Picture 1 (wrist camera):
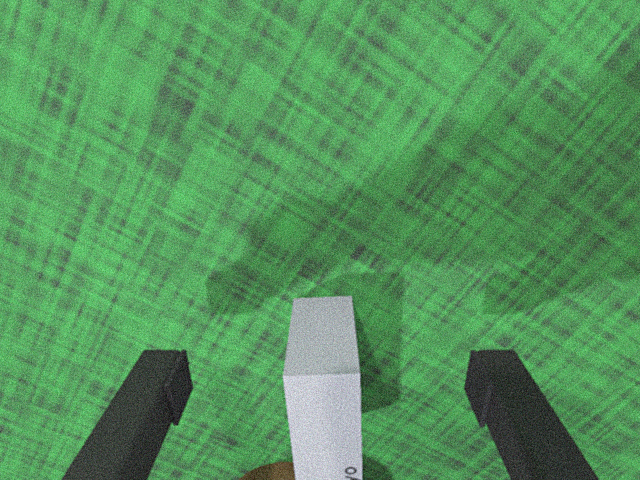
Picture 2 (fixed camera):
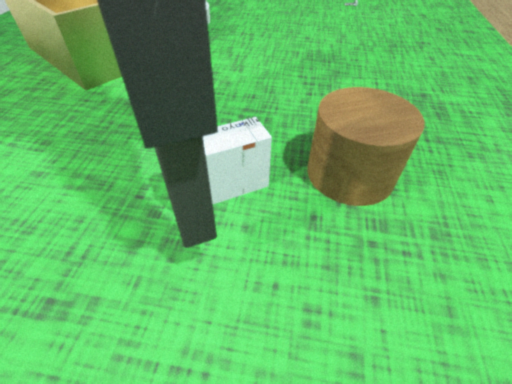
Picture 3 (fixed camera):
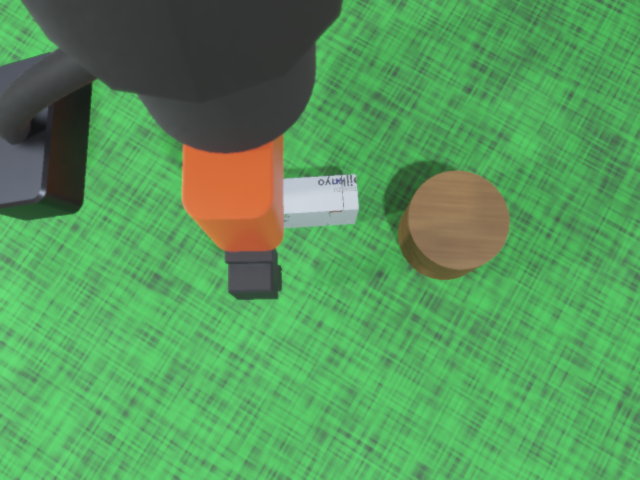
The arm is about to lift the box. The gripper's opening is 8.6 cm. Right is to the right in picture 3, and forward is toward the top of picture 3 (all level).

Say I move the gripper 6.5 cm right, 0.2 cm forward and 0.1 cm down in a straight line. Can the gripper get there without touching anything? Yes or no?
Yes
